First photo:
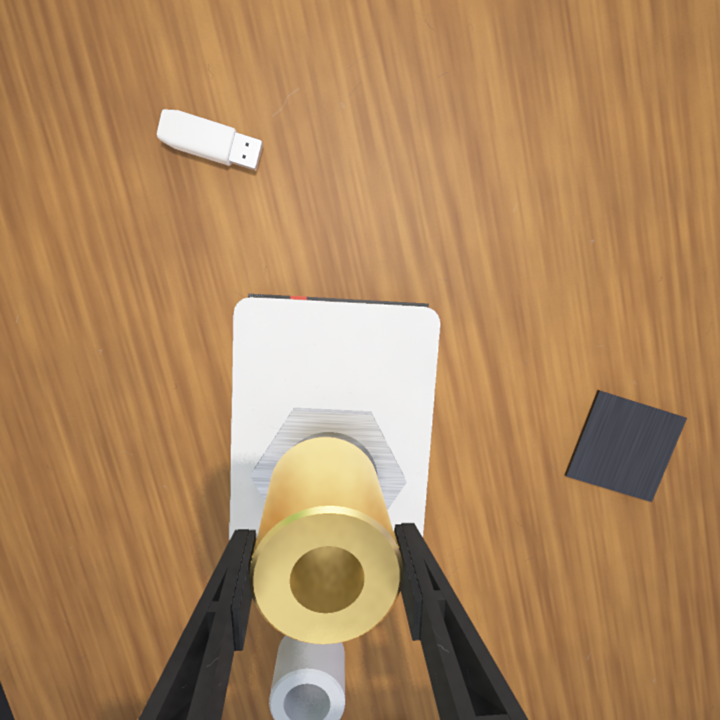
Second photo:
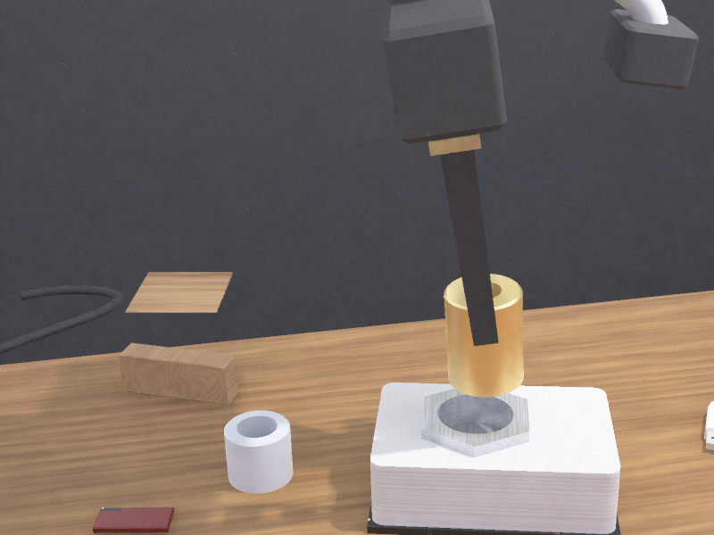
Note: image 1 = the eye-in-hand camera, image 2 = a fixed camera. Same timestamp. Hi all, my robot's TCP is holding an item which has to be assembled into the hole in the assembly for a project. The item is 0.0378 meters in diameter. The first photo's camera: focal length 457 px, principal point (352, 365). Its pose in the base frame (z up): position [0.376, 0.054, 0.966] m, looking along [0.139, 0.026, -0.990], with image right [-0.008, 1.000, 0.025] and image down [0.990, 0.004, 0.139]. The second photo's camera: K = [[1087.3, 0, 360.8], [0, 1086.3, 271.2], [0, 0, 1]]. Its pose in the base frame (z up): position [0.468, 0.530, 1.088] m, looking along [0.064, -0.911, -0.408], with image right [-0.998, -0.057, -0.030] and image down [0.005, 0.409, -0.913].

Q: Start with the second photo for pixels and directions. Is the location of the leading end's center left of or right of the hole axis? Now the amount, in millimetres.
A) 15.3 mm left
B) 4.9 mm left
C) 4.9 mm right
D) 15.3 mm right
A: C
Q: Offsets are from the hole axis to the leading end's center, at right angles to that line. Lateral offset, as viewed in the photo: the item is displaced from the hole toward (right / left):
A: Right
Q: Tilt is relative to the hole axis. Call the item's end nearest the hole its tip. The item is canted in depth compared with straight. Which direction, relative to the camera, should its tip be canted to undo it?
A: Toward the camera
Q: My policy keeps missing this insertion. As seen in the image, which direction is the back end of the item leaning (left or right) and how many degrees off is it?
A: Left, 3 degrees
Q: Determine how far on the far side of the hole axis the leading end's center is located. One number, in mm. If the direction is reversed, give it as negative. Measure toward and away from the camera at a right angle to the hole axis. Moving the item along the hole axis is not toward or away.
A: 1.3
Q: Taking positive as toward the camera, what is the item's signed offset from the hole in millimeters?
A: -1.3 mm
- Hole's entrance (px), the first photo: (328, 479)
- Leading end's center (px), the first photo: (324, 489)
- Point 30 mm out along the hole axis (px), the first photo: (326, 514)
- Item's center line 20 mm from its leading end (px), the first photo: (325, 518)
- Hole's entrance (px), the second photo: (475, 413)
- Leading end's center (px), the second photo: (485, 376)
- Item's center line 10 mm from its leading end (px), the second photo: (485, 359)
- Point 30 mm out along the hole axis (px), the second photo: (476, 361)
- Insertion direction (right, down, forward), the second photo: [0.03, 0.91, 0.41]
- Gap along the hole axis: 21.1 mm
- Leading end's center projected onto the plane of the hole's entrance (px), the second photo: (485, 412)
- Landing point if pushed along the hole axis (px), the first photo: (326, 467)
